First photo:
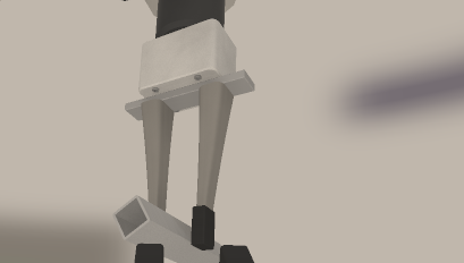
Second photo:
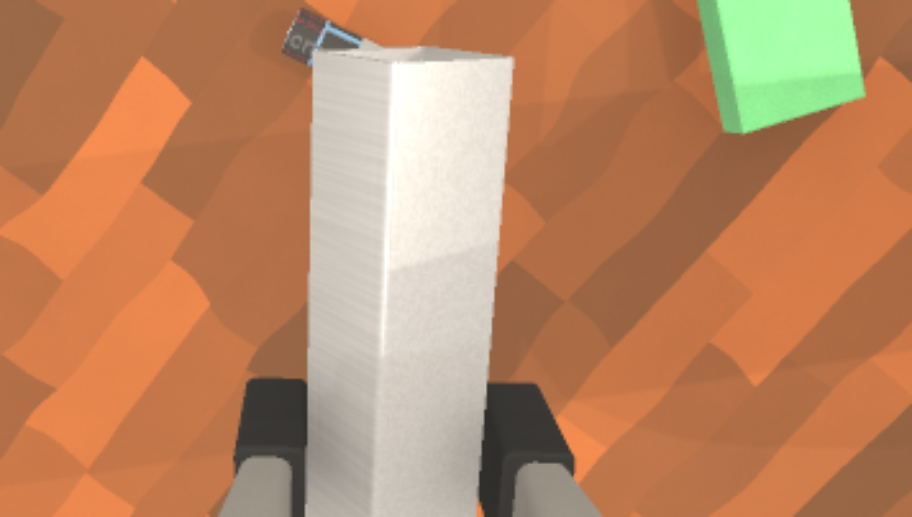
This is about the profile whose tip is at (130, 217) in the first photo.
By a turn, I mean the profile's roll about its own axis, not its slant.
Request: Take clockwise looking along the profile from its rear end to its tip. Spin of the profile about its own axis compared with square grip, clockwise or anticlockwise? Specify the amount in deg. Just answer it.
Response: clockwise, 31 deg
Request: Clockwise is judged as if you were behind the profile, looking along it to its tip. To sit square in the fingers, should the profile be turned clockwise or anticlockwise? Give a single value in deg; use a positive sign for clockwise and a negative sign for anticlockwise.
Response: -31
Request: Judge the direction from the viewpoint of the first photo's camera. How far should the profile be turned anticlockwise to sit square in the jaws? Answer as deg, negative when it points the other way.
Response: -31
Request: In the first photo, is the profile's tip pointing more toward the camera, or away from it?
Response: toward
